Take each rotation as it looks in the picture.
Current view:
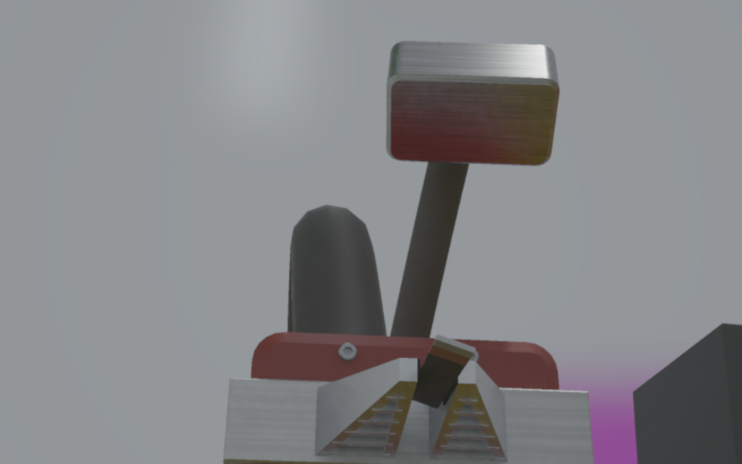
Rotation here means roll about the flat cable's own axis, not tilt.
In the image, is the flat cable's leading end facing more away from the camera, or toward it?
Toward
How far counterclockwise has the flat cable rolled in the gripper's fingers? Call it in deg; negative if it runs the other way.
-18
